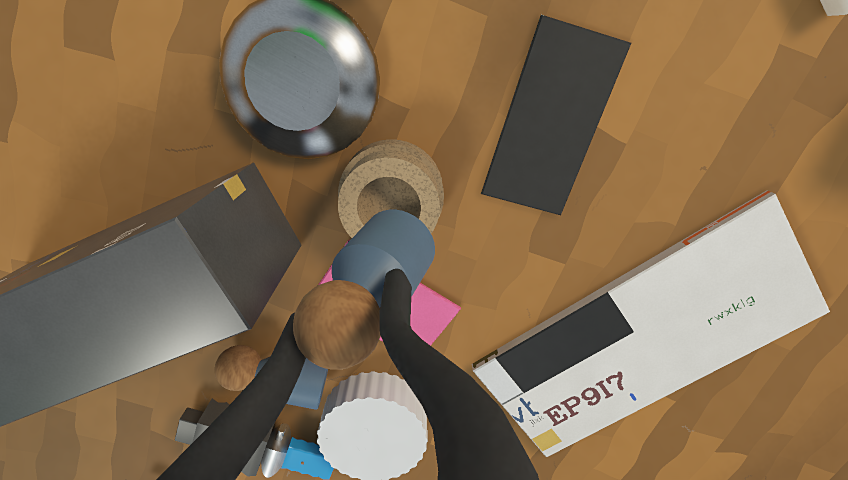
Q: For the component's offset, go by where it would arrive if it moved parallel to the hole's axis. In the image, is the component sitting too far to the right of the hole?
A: Yes
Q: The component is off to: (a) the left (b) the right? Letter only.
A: b
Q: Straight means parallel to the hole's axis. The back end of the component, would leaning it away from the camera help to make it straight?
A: No
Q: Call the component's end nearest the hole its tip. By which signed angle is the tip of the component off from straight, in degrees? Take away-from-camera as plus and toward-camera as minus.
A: -10°
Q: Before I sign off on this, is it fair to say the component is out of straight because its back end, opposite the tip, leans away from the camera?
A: Yes
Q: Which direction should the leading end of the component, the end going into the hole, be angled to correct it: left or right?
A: left
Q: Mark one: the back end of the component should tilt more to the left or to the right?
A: right
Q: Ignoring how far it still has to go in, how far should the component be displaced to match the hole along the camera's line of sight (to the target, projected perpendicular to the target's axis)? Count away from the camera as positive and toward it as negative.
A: +1.6 mm
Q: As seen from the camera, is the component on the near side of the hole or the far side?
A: near
